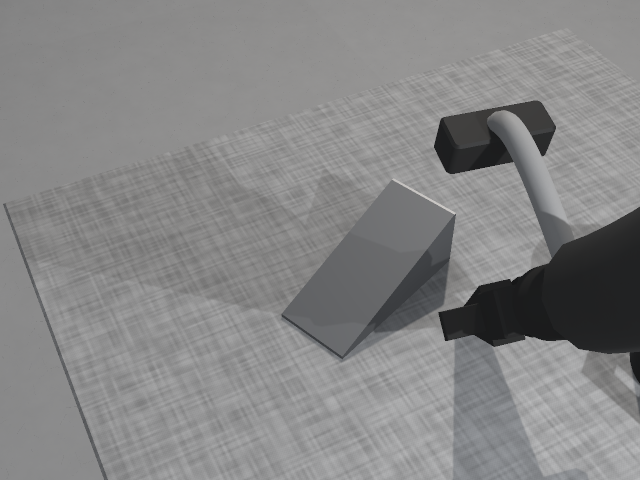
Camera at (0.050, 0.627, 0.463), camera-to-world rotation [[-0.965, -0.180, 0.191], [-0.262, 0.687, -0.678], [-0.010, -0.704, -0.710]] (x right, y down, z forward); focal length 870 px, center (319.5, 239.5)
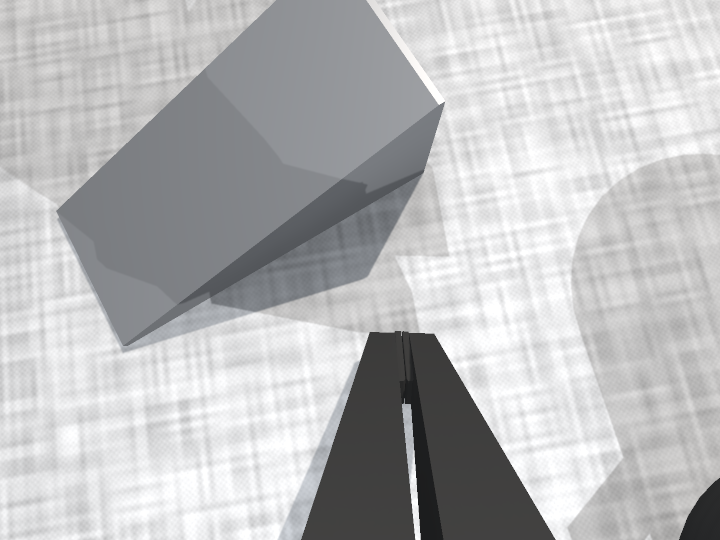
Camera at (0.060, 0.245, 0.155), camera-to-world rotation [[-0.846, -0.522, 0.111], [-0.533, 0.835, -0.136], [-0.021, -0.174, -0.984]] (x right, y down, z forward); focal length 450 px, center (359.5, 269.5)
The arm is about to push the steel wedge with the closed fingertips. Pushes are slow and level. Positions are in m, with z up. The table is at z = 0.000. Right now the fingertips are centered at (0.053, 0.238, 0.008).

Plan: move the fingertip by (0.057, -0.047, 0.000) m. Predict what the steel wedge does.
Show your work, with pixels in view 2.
The push goes from (400, 342) to (332, 137).
In view 2, it goes mostly up.
The center of mass is at (275, 149). Projected to the push's height, it's at (280, 159).
The push's line passes right of the center of mass.
Pushing up, right of the center of mass, turns it counterclockwise.
Answer: It slides, and turns counterclockwise by about 25° (seen from above).
